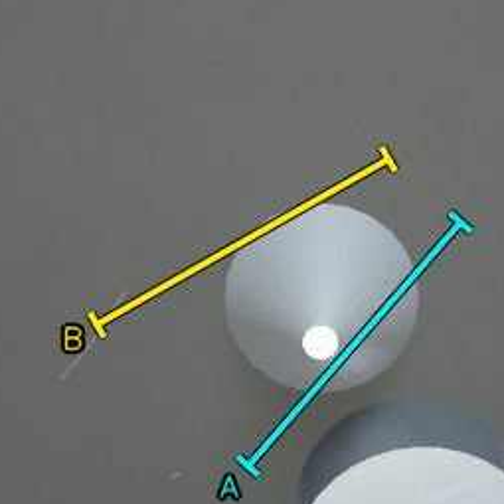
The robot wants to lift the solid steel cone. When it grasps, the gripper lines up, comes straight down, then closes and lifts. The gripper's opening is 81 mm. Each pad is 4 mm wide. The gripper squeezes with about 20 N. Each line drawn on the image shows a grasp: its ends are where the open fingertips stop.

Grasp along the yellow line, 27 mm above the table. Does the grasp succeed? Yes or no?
No
